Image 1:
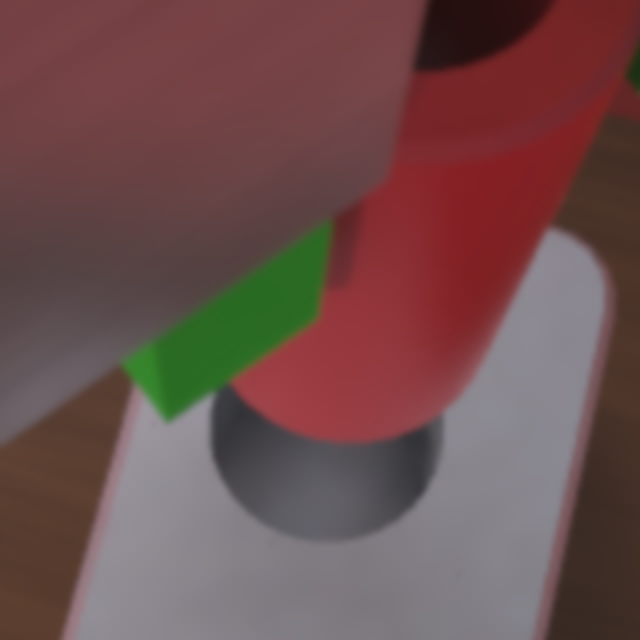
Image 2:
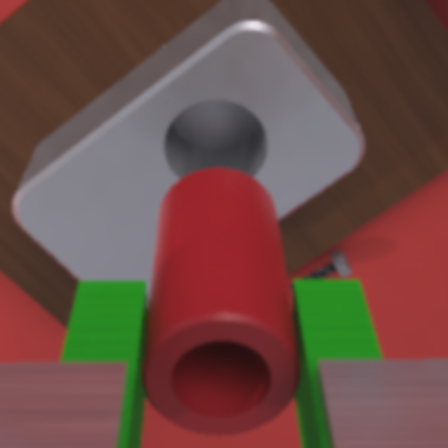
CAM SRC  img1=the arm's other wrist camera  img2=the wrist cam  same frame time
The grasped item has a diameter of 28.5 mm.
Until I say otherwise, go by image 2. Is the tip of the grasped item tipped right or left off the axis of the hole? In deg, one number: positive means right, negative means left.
0.1
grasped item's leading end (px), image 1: (349, 302)
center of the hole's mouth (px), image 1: (326, 428)
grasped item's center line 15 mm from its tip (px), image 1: (364, 227)
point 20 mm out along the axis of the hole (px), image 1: (338, 367)
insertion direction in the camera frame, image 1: [0.02, 0.18, 0.98]
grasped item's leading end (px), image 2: (217, 219)
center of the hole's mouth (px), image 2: (216, 146)
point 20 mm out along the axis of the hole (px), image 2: (216, 183)
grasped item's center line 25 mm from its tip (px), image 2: (219, 287)
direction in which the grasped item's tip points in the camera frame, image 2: [-0.02, -0.38, 0.93]
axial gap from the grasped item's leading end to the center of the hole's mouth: 36.6 mm
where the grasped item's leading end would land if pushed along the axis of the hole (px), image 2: (215, 146)
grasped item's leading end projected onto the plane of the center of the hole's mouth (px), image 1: (325, 428)
